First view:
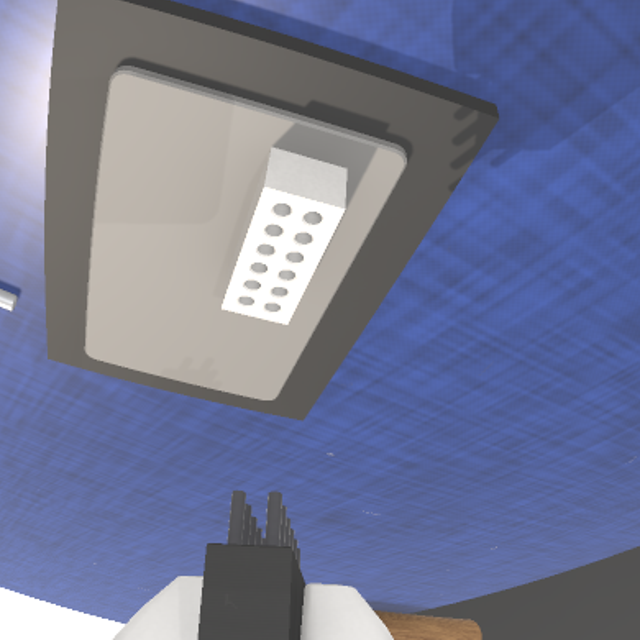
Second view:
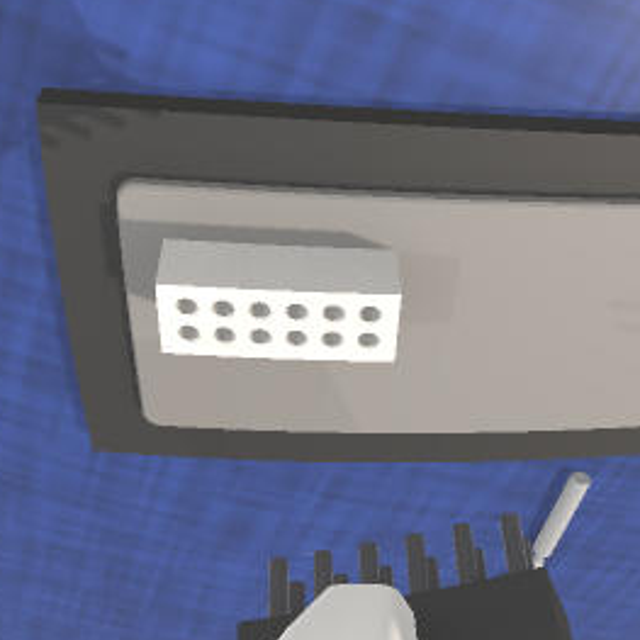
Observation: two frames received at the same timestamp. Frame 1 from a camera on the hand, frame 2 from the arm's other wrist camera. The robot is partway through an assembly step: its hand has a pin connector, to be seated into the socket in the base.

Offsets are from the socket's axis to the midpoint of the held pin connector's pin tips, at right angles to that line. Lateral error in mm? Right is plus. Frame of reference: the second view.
13.4 mm
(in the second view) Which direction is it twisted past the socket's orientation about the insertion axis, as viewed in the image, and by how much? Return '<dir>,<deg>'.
counterclockwise,21
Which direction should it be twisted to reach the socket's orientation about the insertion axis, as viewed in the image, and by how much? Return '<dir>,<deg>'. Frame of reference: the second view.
clockwise,21
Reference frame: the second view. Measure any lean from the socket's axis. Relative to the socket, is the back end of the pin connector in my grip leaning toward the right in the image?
No
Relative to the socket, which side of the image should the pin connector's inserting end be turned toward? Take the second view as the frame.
Left
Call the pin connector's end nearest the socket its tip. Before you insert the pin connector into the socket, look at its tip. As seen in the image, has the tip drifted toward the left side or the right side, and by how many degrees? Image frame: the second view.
The right side, 2 degrees
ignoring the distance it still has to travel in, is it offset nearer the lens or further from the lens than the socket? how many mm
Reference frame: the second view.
nearer the lens, 5.3 mm
